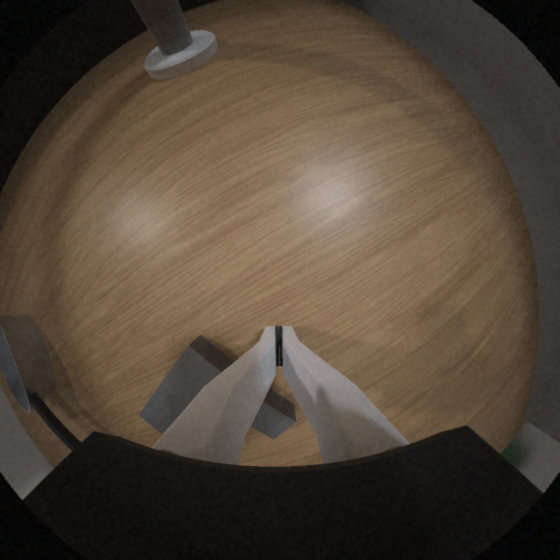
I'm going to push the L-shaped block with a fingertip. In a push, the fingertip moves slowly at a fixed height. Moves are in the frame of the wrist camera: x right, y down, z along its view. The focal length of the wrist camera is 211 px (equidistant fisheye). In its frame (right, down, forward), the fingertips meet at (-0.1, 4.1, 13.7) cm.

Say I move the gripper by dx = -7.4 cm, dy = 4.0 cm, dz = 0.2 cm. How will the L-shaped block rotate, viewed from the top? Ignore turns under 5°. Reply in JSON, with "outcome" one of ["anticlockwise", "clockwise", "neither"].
{"outcome": "anticlockwise"}

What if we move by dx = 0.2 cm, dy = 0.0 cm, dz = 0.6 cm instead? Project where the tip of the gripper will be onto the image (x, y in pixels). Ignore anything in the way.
(282, 339)

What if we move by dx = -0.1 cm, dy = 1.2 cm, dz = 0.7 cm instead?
(277, 355)
